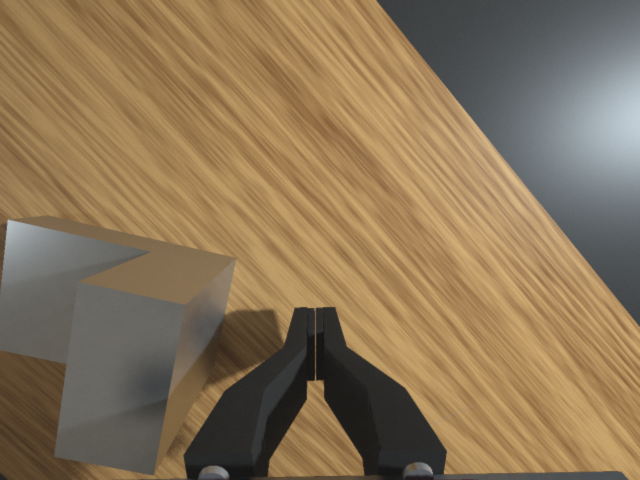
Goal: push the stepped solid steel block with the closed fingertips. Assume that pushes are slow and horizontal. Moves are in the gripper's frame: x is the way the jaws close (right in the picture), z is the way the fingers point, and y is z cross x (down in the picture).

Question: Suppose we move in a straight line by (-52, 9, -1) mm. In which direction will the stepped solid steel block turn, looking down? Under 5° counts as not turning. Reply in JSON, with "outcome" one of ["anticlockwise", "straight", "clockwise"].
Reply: {"outcome": "clockwise"}
